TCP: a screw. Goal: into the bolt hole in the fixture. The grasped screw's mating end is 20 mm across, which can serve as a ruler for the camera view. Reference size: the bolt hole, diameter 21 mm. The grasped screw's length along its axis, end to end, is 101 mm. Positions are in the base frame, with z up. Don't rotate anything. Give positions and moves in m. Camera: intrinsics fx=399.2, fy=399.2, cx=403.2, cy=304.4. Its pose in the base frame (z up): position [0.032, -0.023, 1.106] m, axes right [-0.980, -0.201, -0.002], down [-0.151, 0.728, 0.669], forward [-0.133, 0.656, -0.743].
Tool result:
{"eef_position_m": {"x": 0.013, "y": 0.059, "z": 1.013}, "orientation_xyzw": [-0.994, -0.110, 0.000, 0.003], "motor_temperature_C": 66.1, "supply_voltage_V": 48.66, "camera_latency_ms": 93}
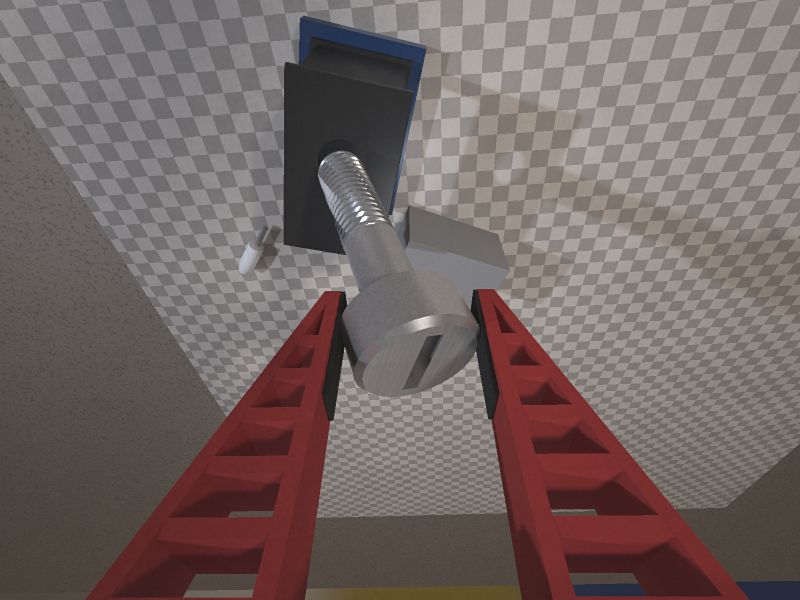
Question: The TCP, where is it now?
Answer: {"x": 0.013, "y": 0.059, "z": 1.013}
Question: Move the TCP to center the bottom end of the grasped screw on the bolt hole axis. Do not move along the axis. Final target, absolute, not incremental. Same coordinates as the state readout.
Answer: {"x": 0.013, "y": 0.059, "z": 1.013}
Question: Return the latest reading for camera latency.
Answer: 93 ms
